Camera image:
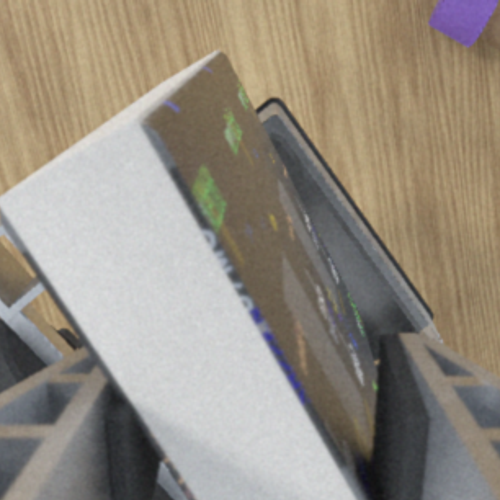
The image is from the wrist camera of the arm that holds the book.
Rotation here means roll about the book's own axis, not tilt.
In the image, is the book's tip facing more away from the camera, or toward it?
away
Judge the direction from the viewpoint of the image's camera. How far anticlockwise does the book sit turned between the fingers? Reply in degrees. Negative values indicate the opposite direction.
29
